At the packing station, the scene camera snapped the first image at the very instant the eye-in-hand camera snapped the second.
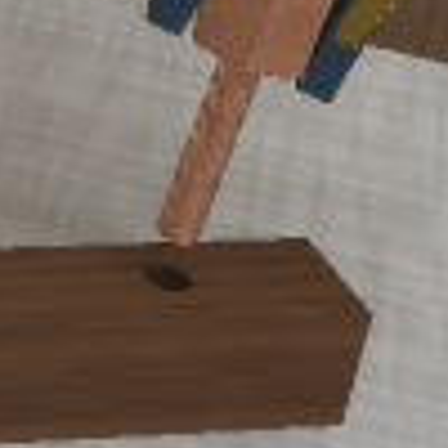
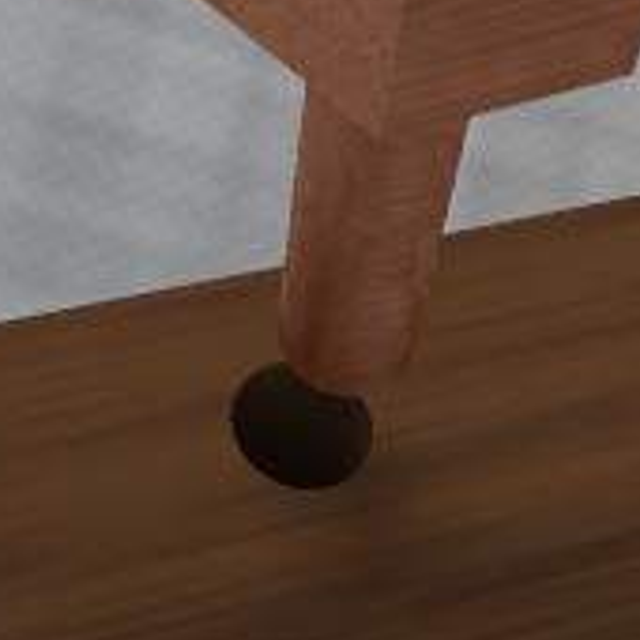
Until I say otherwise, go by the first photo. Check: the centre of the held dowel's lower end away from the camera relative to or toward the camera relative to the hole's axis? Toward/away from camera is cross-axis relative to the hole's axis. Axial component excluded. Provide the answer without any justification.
toward

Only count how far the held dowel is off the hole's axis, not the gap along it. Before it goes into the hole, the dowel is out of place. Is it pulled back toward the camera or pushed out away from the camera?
Pulled back

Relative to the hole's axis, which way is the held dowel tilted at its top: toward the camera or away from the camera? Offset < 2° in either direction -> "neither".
away

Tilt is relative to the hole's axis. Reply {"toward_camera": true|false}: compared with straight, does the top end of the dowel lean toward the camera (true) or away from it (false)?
{"toward_camera": false}
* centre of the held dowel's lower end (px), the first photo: (175, 234)
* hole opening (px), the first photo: (167, 278)
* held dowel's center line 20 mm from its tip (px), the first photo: (213, 137)
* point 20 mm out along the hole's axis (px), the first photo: (191, 183)
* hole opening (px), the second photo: (302, 424)
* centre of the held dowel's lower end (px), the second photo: (347, 333)
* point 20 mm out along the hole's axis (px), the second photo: (375, 243)
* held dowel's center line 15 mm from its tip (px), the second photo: (371, 195)
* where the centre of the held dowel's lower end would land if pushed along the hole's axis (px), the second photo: (313, 415)
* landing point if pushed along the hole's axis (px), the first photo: (164, 279)

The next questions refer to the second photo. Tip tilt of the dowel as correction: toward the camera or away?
As correction, the tip should be tilted 6° toward the camera.

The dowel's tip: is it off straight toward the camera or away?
Away, by 6°.
